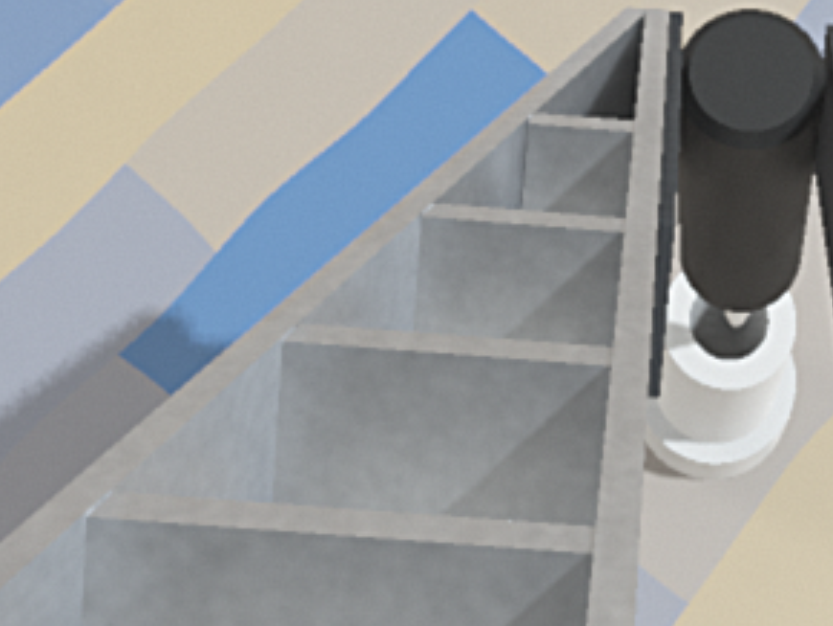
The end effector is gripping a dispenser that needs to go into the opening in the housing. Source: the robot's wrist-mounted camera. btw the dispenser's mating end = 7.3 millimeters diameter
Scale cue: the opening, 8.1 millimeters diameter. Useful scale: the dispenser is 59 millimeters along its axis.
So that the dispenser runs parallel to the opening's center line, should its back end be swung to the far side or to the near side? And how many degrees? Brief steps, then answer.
Bottom at (736, 318)
50 mm back along its center line: (748, 119)
If it were straight, that would be at (787, 106)
The difference has a component of 21.2 px to the near side
At about 12.25 px/mm, that's 21.2 / 12.25 = 1.7 mm
Its back end leans asin(1.7 / 50) = 2° that way, so its bottom points to the far side
Final answer: Far side, 2°
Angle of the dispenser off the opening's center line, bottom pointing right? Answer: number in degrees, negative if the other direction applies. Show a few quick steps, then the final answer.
Bottom at (736, 318)
50 mm back along its center line: (748, 119)
If it were straight, that would be at (787, 106)
The difference has a component of 34.7 px left
At about 13.15 px/mm, that's 34.7 / 13.15 = 2.6 mm
Its back end leans asin(2.6 / 50) = 3° that way, so its bottom points right
Final answer: 3
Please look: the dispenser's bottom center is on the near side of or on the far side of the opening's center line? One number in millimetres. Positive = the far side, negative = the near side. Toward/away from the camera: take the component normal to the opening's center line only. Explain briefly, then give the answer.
Bottom at (736, 318), opening at (729, 319)
Gap along the axis ≈ 6.0 mm
Pushed straight in, it lands at (731, 338)
Its miss has a component of 17.0 px to the near side
Scale that way ≈ 9.98 px/mm
Offset = 17.0 / 9.98 = 1.7 mm
Final answer: -1.7
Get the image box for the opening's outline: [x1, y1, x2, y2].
[689, 279, 769, 360]
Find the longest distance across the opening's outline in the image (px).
81 px
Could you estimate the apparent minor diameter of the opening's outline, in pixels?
79 px
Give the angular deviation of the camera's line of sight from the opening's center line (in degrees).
18°
